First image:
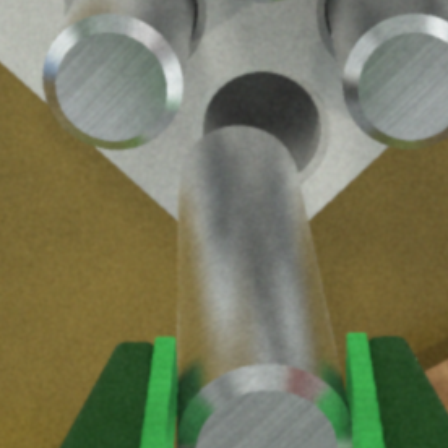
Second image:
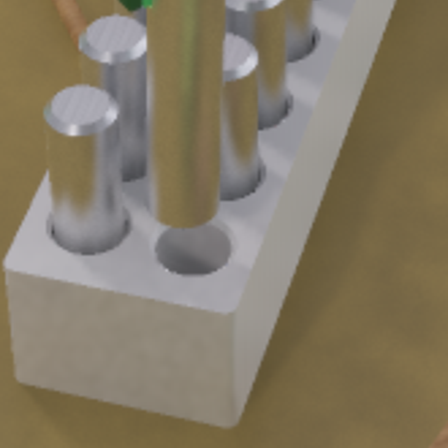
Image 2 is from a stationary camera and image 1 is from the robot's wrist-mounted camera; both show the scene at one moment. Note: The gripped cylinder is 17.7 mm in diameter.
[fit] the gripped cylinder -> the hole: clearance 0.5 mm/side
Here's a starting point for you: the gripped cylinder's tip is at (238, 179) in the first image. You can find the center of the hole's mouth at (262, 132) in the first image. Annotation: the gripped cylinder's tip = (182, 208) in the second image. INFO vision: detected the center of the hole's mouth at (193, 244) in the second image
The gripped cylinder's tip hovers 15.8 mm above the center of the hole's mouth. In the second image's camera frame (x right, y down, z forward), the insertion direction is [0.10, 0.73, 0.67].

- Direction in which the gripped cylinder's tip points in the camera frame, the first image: [-0.08, -0.45, 0.89]

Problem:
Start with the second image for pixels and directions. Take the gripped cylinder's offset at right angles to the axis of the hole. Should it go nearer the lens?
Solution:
No

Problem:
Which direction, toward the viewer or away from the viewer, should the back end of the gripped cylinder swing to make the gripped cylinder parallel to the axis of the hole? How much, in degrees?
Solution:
Toward, 1°
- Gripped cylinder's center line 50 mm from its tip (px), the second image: (185, 47)

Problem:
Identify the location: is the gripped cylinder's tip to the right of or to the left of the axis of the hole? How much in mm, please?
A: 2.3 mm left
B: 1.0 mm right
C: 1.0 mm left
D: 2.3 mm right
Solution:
A

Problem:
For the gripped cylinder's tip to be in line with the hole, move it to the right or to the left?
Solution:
Right
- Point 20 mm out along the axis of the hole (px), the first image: (262, 176)
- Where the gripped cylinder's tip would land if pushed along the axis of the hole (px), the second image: (184, 255)

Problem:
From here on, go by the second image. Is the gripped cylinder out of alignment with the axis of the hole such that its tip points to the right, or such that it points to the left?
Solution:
Left
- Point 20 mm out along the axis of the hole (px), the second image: (191, 185)
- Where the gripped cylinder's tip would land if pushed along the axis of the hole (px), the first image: (239, 144)
